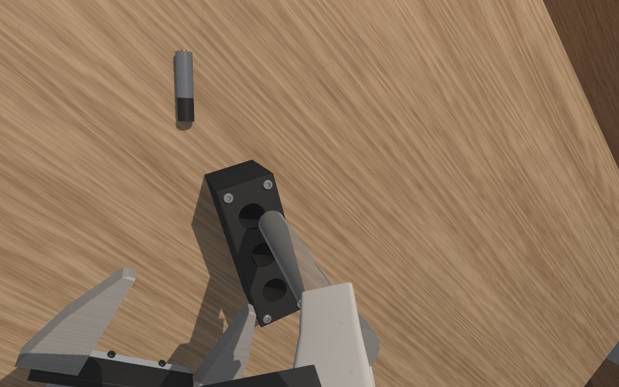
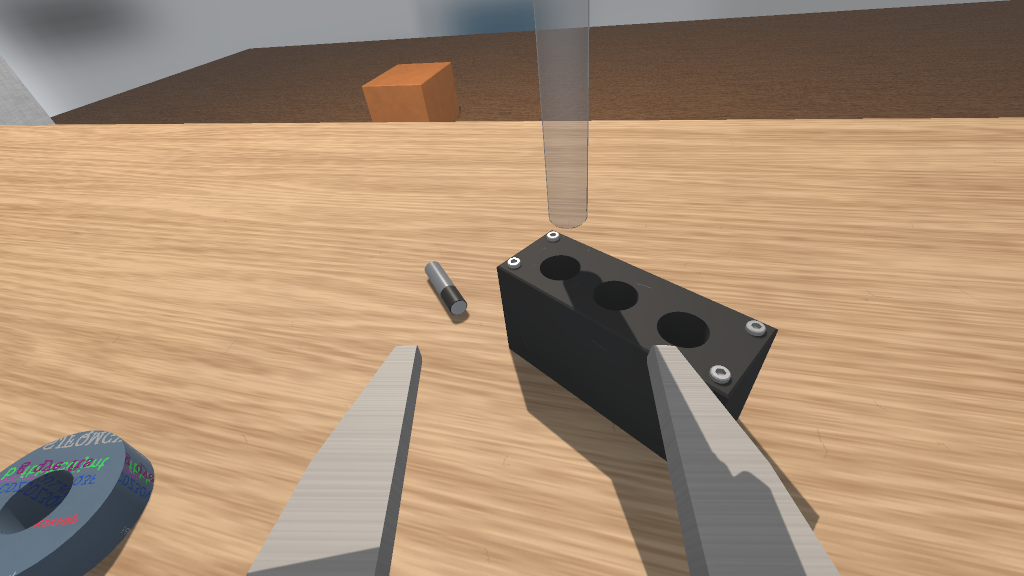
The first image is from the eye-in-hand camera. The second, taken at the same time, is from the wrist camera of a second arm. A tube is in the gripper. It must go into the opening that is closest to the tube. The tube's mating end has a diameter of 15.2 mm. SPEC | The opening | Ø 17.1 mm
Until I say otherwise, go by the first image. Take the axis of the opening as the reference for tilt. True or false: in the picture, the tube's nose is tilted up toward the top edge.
True
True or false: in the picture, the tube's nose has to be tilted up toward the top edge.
False
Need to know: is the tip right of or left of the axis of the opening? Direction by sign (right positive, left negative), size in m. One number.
0.0060
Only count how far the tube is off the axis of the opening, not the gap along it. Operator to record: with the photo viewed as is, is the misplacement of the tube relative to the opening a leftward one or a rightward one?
Rightward
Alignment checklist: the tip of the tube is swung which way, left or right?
right
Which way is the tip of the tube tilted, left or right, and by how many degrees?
Right, 3.5 degrees
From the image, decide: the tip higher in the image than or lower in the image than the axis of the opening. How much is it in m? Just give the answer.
0.0021 m higher
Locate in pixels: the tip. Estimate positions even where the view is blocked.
(271, 222)
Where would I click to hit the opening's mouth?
(252, 216)
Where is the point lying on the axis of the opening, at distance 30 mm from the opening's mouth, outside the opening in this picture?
(265, 232)
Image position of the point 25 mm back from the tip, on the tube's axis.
(282, 240)
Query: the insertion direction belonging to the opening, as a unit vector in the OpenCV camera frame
[-0.38, -0.24, 0.89]
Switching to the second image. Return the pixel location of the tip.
(568, 218)
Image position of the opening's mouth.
(560, 267)
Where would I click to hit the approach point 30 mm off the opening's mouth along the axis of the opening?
(558, 204)
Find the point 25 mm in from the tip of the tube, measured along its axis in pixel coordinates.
(566, 160)
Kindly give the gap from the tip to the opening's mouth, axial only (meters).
0.0205
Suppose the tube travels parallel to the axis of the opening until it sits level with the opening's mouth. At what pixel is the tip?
(568, 259)
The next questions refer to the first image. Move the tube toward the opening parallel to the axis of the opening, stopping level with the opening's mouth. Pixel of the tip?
(261, 212)
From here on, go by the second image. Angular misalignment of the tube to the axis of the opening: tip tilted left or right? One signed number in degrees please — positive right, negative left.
0.9
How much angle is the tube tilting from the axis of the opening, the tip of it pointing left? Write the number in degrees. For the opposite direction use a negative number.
-0.9
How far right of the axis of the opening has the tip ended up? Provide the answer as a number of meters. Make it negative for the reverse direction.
0.0037
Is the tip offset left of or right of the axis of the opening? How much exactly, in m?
0.0037 m right
